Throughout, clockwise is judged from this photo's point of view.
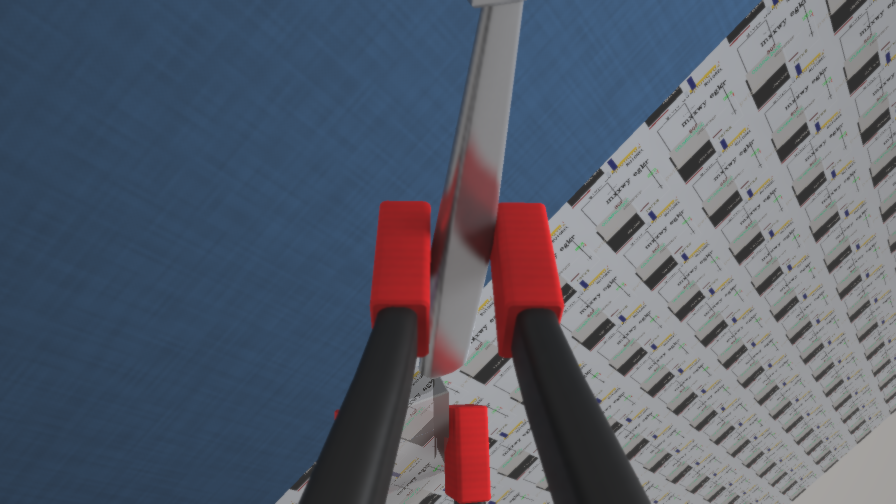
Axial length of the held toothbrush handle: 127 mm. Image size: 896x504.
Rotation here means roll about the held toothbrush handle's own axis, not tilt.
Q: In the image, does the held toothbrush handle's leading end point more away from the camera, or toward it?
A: Away

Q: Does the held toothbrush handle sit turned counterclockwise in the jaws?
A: Yes

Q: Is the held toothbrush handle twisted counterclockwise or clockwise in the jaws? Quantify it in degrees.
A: Counterclockwise, 23°
